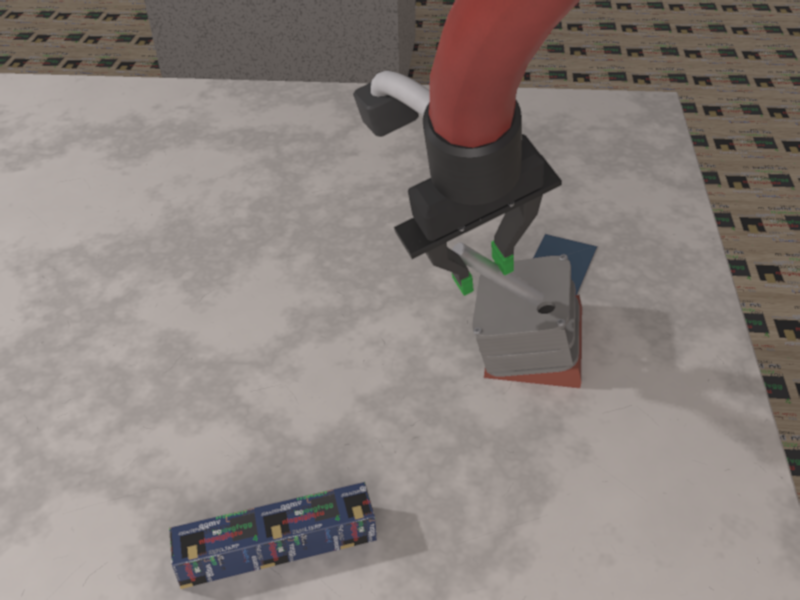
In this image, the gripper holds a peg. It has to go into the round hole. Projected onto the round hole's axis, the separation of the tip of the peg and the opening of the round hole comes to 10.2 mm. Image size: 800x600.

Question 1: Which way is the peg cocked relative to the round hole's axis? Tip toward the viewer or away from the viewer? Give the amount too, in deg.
12.9 degrees away

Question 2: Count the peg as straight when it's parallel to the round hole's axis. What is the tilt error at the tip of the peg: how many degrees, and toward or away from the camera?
12.9° away from the camera

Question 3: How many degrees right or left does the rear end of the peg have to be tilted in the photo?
30.4° right.

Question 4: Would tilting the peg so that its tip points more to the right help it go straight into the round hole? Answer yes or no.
no

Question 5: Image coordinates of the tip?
(538, 298)

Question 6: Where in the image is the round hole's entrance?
(546, 307)

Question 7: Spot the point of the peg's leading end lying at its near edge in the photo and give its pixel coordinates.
(540, 303)

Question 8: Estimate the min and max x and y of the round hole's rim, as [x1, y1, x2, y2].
[536, 301, 555, 314]

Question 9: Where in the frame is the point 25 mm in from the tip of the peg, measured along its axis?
(515, 285)

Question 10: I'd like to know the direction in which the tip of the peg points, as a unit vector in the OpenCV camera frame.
[0.72, 0.38, 0.58]

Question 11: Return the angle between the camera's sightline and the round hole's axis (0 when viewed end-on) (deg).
49.1

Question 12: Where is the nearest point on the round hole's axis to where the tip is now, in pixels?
(543, 297)

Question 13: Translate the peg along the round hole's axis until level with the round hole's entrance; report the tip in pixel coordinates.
(540, 308)
